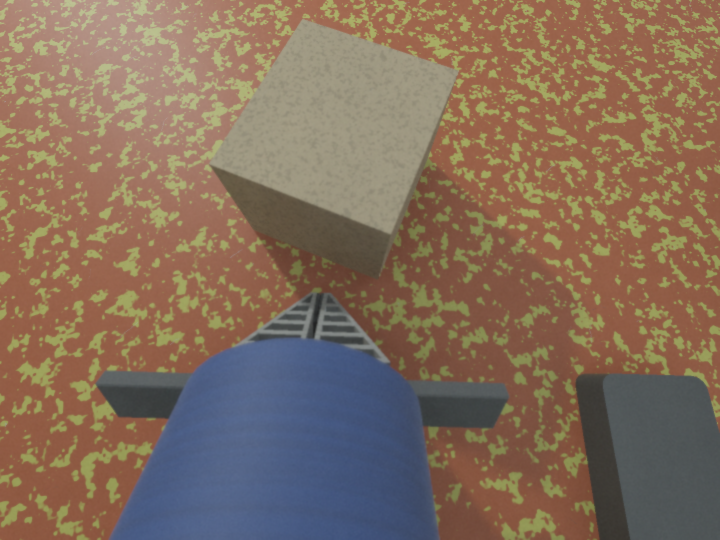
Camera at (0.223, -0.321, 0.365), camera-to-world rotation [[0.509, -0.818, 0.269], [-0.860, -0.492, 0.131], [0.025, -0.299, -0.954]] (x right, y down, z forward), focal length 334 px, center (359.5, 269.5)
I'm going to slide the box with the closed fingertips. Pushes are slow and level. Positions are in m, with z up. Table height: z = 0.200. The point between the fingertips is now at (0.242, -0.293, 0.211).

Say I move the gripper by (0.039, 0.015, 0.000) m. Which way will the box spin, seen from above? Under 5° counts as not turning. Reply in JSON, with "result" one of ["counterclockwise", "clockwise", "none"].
{"result": "none"}
